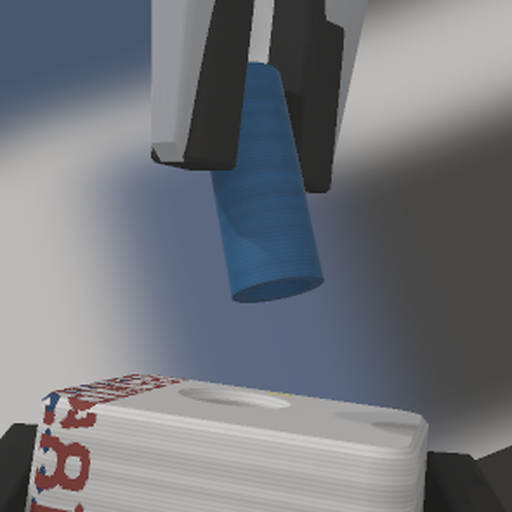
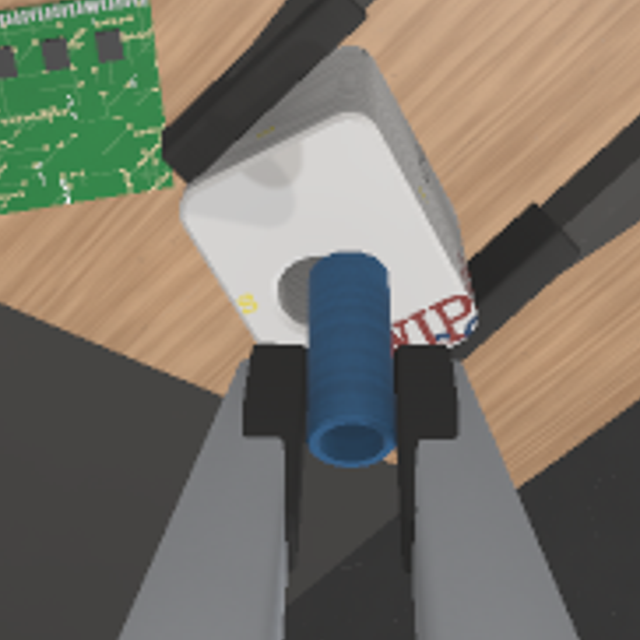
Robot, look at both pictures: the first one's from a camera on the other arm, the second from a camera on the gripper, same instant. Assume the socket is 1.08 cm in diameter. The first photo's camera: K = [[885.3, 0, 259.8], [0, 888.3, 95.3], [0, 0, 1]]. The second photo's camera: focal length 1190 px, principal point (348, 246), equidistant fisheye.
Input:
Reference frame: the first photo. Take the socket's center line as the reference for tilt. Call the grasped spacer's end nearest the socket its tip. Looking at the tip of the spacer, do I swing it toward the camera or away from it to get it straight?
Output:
Away
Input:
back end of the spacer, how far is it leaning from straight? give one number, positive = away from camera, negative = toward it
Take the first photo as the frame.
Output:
+14°
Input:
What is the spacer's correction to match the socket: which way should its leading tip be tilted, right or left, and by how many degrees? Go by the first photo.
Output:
Left, 16 degrees
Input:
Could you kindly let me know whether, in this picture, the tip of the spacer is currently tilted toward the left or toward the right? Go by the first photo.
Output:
The tip is tilted toward the right.
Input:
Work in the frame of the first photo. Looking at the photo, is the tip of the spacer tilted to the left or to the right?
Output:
To the right.
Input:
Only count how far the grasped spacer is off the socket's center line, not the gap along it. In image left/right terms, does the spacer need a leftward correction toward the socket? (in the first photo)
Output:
Yes
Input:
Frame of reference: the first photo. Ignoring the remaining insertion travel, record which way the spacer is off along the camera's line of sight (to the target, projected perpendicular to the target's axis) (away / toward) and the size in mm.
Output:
Toward, 9 mm
